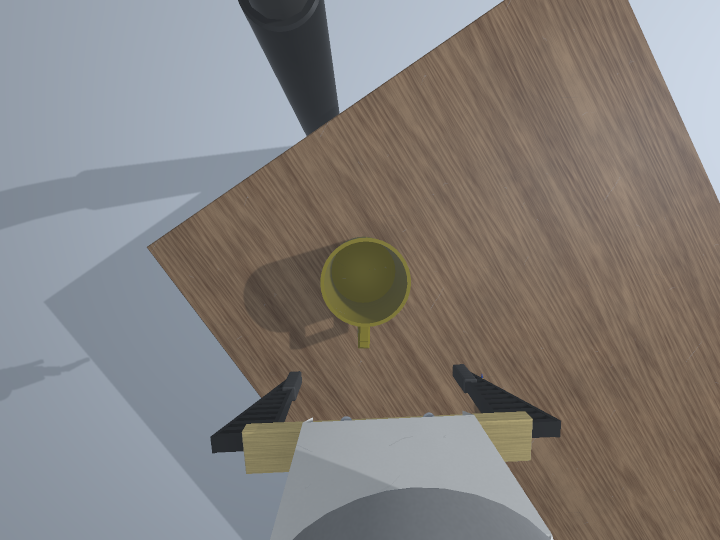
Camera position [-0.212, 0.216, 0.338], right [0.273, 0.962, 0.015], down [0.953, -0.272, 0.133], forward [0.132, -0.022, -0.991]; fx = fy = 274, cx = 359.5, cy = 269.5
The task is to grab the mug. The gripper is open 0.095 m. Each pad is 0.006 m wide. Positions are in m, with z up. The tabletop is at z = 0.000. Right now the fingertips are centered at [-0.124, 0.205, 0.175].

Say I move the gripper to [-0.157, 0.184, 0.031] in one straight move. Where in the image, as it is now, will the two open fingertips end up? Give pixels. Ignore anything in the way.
[300, 290] and [383, 286]

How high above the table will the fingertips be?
0.031 m

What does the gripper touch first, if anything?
The mug

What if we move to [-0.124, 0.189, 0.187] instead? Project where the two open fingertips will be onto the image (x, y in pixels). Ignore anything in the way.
[272, 394] and [433, 387]

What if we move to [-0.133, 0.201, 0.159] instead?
[297, 354] and [436, 348]

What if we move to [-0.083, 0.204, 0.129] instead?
[326, 393] and [442, 388]

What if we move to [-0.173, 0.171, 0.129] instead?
[252, 301] and [374, 296]
